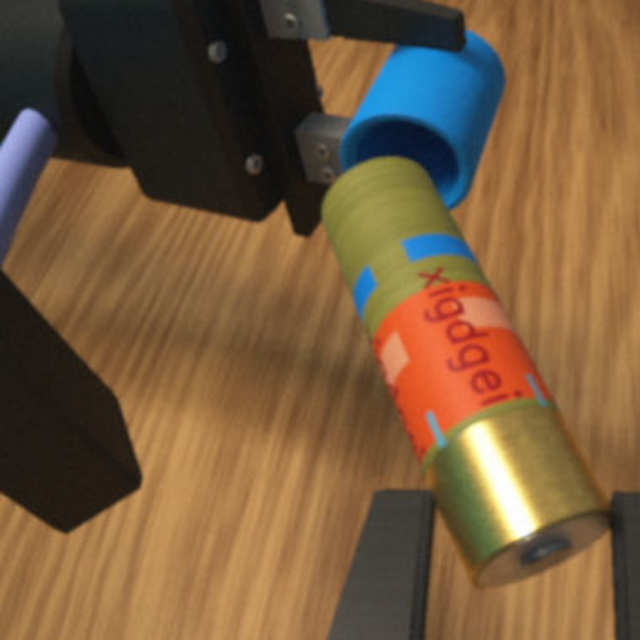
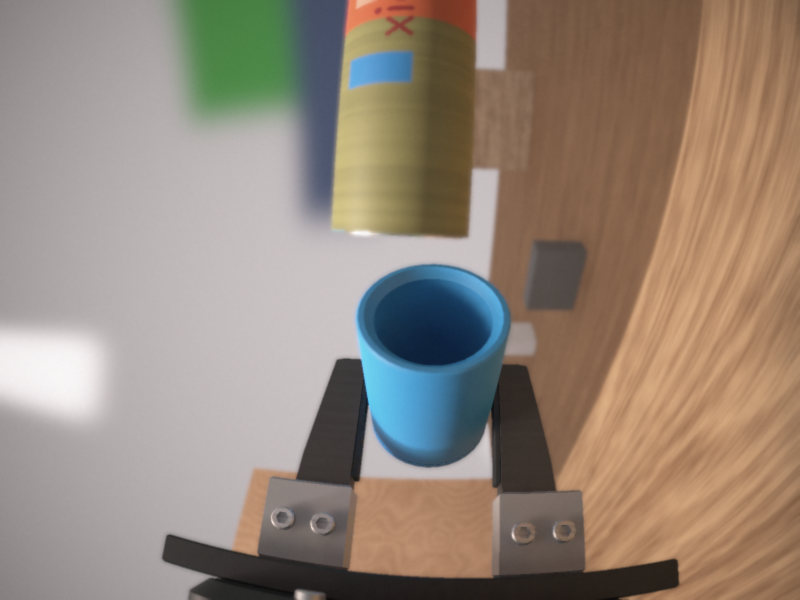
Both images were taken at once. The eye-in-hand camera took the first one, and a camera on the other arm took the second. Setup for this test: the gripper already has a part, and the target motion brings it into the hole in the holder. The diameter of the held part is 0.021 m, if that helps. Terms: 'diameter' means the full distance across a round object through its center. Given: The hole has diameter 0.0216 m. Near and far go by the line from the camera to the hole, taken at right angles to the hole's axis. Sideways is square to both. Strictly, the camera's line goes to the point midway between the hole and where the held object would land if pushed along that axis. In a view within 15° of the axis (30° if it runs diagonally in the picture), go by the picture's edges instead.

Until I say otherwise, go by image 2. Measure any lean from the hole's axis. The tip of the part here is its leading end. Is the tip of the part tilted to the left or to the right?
The tip is tilted to the left.

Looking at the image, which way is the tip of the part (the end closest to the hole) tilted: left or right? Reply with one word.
left

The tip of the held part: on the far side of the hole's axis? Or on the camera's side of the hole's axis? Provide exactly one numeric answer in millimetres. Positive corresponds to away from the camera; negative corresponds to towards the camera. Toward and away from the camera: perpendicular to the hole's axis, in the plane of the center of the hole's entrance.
0.4

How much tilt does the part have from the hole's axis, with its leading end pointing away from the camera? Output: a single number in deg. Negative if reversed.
-34.5

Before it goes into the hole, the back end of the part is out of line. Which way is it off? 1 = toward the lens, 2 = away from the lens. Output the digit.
2
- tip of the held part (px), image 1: (377, 202)
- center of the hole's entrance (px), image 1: (404, 168)
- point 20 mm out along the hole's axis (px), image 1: (374, 238)
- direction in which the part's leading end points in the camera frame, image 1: [-0.38, -0.79, 0.49]
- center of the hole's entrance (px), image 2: (433, 311)
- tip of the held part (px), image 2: (400, 235)
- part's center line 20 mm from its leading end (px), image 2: (407, 108)
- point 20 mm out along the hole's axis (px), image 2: (436, 215)
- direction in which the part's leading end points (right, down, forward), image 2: [-0.05, 0.99, 0.16]
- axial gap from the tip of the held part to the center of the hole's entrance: 16.2 mm
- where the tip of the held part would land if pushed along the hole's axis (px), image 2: (402, 309)
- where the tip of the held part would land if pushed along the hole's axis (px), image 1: (401, 147)
